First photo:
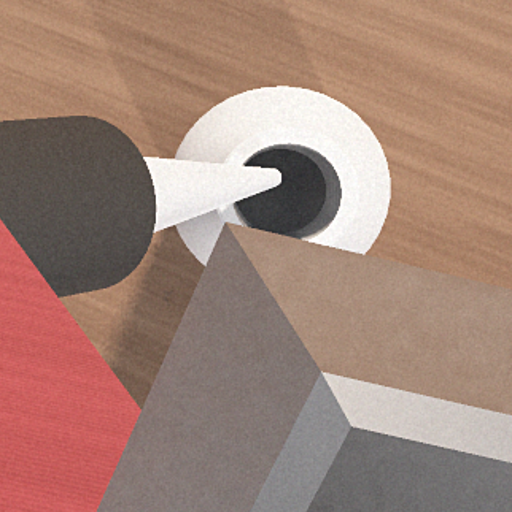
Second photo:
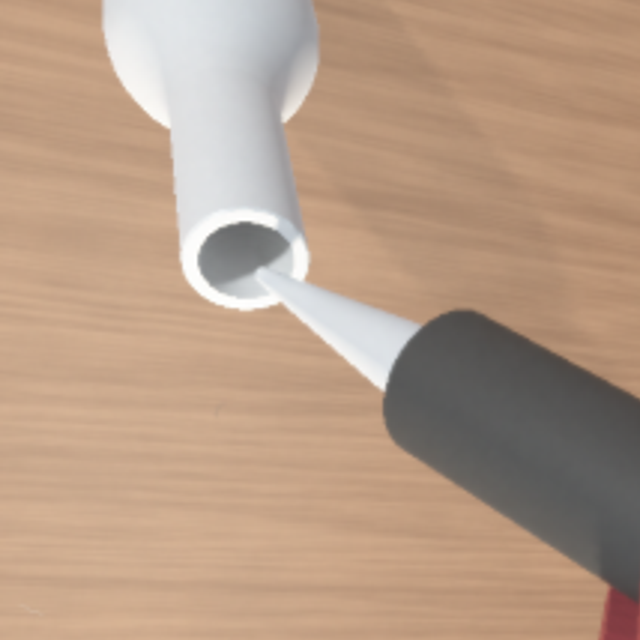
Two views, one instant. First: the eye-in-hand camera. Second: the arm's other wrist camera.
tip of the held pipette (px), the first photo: (273, 177)
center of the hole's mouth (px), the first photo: (286, 194)
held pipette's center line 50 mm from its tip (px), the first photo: (19, 211)
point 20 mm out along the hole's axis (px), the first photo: (290, 196)
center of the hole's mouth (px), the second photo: (246, 261)
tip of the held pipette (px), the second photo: (262, 274)
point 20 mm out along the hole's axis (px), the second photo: (259, 352)
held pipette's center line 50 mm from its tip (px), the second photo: (502, 417)
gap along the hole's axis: 0.8 mm
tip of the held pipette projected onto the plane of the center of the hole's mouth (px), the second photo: (261, 271)
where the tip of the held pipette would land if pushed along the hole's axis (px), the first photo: (273, 177)
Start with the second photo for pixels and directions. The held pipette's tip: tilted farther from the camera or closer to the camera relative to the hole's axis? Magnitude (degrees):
farther, 10°
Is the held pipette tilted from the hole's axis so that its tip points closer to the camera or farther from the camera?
farther
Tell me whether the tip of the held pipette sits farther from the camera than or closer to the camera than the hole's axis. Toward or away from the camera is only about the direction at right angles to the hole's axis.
farther
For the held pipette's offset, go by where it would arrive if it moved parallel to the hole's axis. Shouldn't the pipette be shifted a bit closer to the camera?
Yes
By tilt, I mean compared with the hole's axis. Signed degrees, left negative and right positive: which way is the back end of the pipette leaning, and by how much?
+31°
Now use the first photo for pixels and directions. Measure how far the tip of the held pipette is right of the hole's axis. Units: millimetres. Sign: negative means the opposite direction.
-1.6
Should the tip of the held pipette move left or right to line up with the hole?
right
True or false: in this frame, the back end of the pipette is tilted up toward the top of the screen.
False
